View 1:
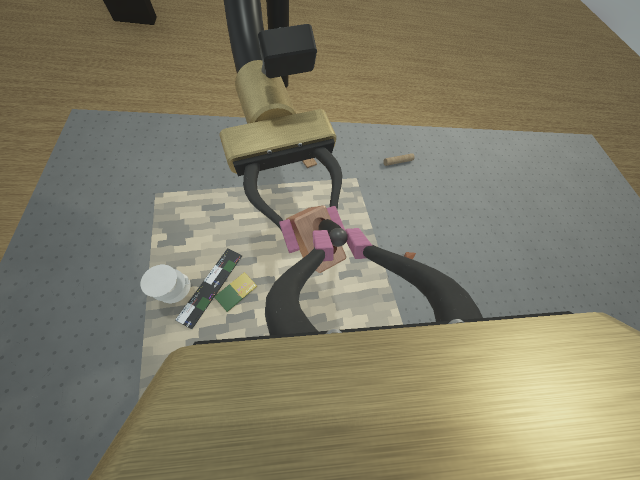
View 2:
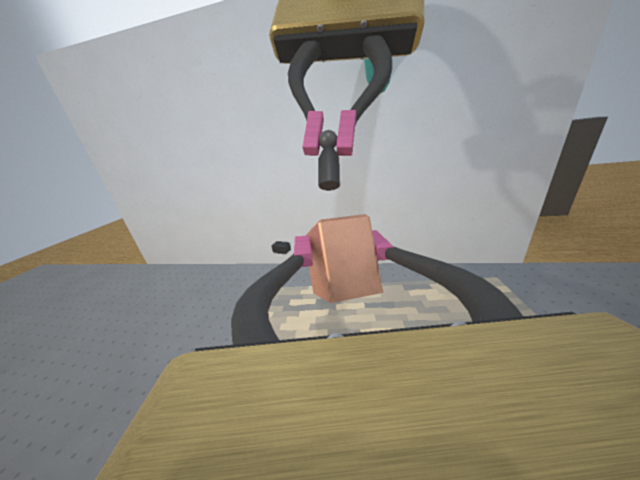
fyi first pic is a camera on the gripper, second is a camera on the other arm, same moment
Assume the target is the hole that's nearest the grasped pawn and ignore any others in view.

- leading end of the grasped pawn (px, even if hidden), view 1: (326, 227)
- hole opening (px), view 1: (320, 225)
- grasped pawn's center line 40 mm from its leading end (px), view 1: (340, 239)
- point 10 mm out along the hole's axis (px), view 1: (323, 225)
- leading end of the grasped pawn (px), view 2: (329, 186)
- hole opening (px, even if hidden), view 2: (331, 222)
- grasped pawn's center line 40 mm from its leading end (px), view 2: (328, 133)
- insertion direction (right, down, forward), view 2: [0.16, 0.98, -0.07]
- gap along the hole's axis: 24 mm
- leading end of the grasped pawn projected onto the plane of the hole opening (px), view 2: (335, 221)
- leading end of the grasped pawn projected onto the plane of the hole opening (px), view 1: (317, 226)
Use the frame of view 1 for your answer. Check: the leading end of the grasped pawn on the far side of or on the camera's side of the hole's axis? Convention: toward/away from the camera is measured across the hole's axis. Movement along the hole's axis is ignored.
camera's side
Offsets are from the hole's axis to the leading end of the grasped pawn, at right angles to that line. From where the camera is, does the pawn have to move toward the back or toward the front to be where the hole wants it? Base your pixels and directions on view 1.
back
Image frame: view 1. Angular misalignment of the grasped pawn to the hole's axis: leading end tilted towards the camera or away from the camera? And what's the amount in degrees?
away, 6°
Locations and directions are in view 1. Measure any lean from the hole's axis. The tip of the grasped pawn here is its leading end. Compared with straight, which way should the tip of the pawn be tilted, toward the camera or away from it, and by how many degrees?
Toward the camera, 6°
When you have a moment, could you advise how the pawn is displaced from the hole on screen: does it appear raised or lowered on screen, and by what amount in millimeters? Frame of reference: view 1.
Lowered, 1 mm
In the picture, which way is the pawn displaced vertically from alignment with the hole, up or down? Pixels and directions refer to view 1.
Down
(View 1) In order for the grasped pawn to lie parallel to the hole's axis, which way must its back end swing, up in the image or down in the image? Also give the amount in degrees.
up, 9°
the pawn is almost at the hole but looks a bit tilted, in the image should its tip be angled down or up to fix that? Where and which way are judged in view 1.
its tip should be angled down.
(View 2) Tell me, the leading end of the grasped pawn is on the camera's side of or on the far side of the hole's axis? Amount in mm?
far side, 1 mm
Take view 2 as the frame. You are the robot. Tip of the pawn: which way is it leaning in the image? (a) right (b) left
b
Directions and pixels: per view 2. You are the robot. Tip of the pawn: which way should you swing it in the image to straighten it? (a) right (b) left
a
